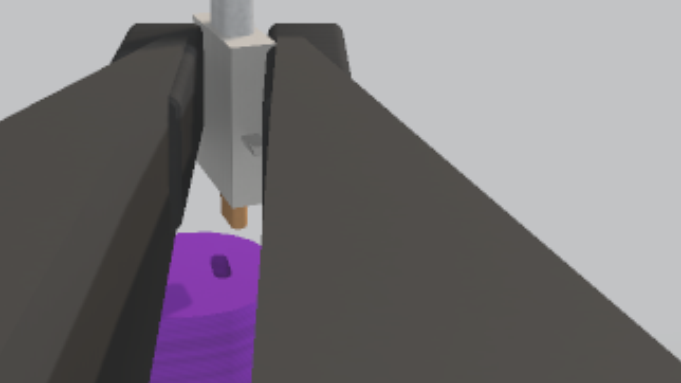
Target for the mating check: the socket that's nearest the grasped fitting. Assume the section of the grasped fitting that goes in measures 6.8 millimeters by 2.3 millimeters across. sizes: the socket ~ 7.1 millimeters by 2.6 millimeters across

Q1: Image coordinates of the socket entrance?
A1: [220, 266]

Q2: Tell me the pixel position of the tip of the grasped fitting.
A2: [233, 219]

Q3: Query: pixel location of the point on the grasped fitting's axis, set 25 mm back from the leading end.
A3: [232, 42]

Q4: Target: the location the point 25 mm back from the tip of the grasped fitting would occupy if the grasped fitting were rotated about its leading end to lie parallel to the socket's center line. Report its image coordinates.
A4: [232, 42]

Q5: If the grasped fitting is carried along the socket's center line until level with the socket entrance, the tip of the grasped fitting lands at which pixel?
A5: [234, 272]

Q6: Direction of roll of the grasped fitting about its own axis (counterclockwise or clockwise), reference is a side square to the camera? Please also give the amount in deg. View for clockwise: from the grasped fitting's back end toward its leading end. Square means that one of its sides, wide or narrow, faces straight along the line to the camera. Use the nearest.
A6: Counterclockwise, 17 deg

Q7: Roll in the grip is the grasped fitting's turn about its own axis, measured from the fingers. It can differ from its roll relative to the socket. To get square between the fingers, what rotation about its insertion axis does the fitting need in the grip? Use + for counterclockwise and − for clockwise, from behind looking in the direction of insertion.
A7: -20°

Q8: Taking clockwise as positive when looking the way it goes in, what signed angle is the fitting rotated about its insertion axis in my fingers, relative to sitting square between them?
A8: -20°

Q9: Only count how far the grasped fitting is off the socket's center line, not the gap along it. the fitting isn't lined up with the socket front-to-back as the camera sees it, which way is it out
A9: forward, toward the camera

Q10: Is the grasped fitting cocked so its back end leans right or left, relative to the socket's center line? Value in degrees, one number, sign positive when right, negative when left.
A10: 0
